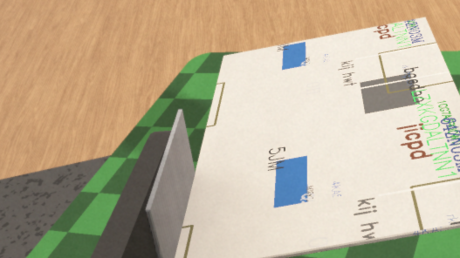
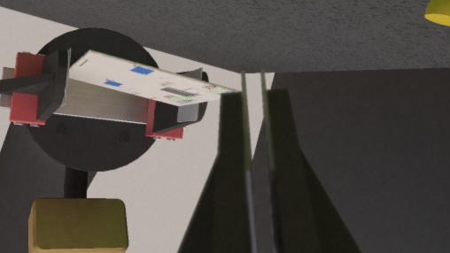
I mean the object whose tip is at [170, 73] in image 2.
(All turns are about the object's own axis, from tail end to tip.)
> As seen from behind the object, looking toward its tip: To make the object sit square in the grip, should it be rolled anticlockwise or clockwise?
clockwise
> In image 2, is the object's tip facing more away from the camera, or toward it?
toward
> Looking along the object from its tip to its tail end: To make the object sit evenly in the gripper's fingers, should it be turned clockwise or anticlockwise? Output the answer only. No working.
anticlockwise
